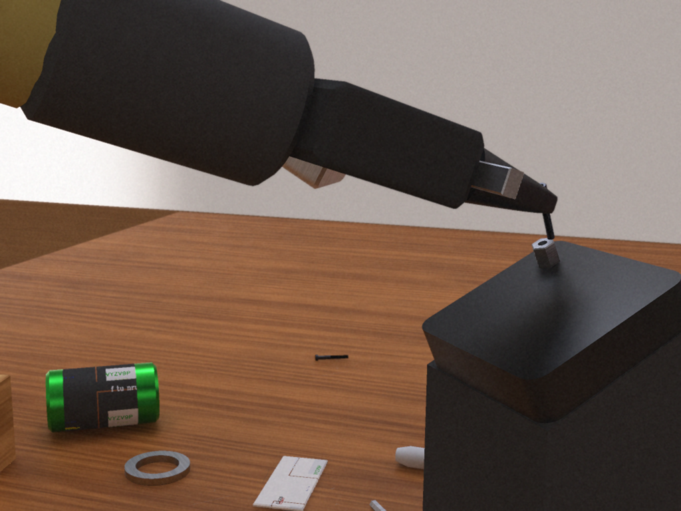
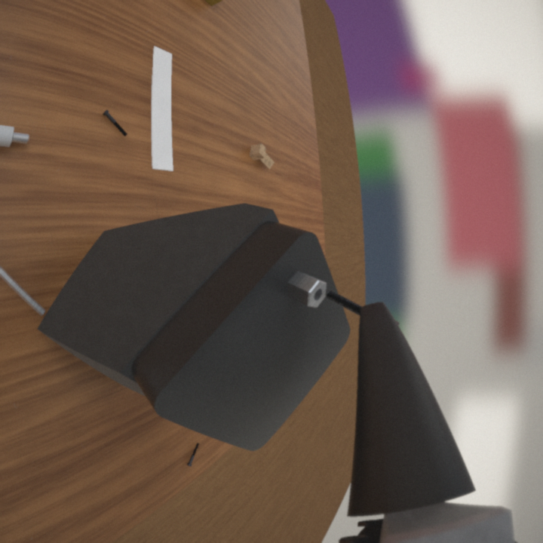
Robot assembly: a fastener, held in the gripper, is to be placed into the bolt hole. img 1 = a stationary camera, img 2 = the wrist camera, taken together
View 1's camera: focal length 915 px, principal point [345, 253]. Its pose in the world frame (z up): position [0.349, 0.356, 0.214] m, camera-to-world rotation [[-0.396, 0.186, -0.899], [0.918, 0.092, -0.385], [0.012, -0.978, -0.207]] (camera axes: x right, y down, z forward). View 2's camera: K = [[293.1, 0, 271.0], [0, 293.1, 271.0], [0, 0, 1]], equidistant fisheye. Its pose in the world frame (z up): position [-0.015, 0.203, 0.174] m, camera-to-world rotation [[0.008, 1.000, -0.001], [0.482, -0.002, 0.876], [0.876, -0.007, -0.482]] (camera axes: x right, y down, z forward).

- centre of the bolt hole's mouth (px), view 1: [542, 243]
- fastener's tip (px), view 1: [551, 238]
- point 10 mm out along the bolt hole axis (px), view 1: [535, 221]
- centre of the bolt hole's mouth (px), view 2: [318, 294]
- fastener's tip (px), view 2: [328, 294]
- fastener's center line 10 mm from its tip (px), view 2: [355, 308]
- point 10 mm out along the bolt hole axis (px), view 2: [344, 307]
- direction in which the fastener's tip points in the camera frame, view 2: [-0.73, -0.39, 0.56]
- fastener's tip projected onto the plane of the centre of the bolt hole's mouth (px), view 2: [325, 292]
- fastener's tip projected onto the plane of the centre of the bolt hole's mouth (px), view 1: [552, 240]

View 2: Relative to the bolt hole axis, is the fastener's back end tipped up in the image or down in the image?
down

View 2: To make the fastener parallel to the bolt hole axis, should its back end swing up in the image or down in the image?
up

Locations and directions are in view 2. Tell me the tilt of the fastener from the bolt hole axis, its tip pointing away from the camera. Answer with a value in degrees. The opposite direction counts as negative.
-7.5

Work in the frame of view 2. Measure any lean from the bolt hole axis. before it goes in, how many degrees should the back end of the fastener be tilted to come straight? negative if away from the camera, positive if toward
+7.5°

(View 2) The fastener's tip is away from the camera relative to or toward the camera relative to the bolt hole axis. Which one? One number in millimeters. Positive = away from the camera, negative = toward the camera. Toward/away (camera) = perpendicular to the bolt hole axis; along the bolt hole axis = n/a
3.5

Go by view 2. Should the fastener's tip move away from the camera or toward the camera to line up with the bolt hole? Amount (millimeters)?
toward, 3.5 mm

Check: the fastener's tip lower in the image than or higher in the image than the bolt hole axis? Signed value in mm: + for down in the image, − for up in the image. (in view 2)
-1.5

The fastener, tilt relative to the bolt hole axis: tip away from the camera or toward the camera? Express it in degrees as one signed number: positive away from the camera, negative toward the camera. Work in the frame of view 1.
6.7

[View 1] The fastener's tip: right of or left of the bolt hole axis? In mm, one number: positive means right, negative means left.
3.7

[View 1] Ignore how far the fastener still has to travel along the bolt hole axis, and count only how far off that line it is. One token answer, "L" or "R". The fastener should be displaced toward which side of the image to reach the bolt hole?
L

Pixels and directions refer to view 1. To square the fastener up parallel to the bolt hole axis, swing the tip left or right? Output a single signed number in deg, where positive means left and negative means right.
-4.6

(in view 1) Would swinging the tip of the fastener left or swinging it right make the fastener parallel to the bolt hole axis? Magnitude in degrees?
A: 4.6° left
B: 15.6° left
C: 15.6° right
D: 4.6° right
D
